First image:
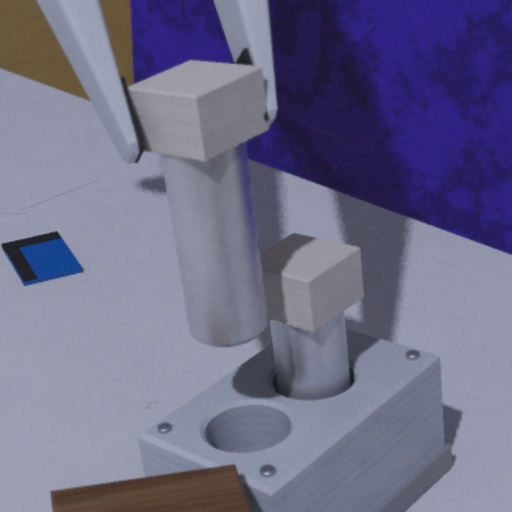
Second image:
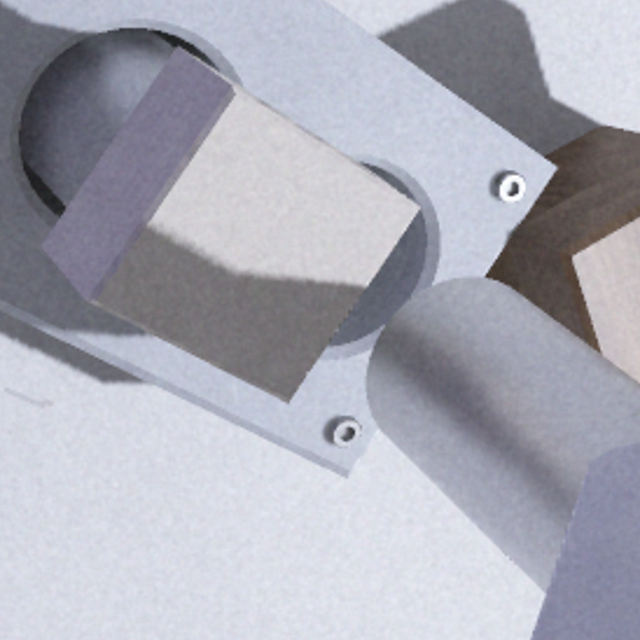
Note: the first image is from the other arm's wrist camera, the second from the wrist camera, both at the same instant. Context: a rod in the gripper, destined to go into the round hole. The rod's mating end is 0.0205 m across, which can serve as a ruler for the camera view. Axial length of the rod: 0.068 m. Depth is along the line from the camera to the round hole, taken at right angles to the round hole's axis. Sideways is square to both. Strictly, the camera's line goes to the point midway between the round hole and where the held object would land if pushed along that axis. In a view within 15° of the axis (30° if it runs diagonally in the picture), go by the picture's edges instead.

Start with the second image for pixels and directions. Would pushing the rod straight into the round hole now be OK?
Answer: Yes. It's lined up and straight, so push it straight in.
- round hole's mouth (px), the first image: (247, 424)
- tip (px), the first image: (229, 331)
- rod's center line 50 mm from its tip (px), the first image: (203, 148)
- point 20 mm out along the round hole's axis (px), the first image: (238, 360)
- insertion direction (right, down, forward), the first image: [0.16, 0.89, 0.43]
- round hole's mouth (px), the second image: (340, 259)
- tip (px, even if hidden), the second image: (448, 360)
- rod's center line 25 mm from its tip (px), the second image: (562, 458)
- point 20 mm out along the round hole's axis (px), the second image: (412, 319)
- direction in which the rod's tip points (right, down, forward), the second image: [-0.56, -0.35, 0.75]
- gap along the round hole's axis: 29 mm
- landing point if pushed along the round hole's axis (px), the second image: (340, 269)
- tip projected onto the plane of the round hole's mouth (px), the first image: (242, 425)

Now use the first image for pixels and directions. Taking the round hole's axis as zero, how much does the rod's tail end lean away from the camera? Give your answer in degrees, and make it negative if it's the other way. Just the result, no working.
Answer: 0

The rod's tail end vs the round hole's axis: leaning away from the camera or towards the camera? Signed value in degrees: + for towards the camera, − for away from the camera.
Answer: 0
